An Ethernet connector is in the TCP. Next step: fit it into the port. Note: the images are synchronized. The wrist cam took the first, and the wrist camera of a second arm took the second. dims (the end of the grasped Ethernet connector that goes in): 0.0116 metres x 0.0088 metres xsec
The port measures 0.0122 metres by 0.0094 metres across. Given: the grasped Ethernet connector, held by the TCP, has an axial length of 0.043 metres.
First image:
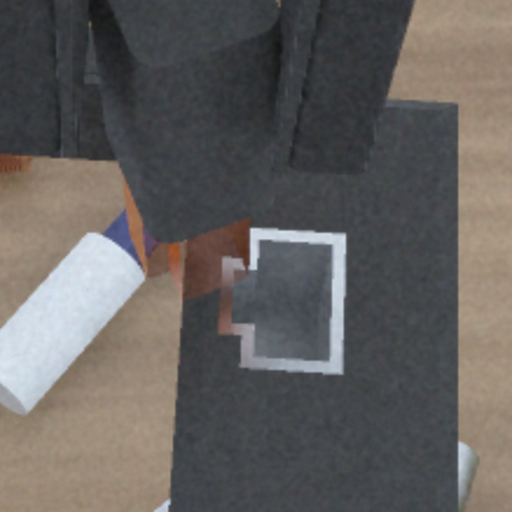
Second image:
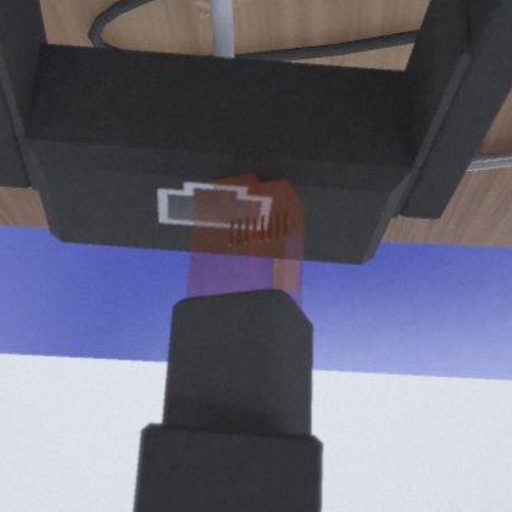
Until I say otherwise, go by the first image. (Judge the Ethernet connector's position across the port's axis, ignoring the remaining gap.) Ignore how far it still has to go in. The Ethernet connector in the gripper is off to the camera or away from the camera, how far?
Away from the camera, 4 mm.
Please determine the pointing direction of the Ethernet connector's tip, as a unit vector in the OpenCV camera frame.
[0.02, 0.39, 0.92]
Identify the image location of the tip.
(193, 238)
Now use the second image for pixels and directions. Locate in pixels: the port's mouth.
(213, 210)
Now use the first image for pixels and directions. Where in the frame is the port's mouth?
(293, 299)
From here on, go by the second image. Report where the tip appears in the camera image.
(250, 199)
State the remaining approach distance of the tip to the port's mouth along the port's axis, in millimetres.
3 mm
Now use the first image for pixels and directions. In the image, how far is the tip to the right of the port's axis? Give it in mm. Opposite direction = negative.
-10
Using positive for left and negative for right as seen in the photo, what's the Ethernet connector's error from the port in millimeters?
+10 mm
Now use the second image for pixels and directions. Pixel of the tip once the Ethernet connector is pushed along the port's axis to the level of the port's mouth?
(251, 175)
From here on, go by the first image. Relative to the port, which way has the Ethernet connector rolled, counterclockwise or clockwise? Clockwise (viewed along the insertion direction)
Counterclockwise
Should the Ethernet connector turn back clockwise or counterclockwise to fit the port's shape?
clockwise
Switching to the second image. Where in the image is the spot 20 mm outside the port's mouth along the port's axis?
(202, 355)
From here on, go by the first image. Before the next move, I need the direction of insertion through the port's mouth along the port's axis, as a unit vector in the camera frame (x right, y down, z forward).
[-0.03, 0.38, 0.92]
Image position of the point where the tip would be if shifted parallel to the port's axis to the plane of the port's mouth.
(192, 252)
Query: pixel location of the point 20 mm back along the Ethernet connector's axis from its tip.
(188, 134)
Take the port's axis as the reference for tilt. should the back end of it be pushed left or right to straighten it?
right
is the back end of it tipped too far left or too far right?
left
